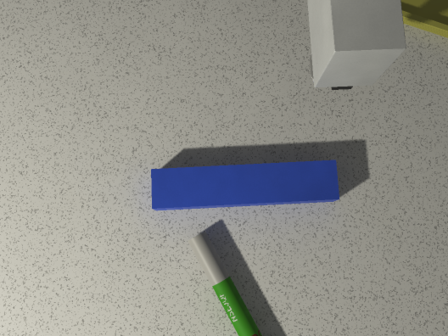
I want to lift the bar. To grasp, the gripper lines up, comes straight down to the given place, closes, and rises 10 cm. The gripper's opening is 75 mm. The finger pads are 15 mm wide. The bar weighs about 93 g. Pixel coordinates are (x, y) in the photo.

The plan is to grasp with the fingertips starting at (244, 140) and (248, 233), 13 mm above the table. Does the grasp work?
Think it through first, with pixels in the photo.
Way in: clear.
The fingers overlap it by 9 mm from their tips.
Width at the pads: 30 mm
Once gripped, the pads press on it head-on.
Weight: about 93 g
Center of mass: (244, 185), 2 mm horizontally from the middle of where it's gripped
The pads can hold that.
Answer: Yes.
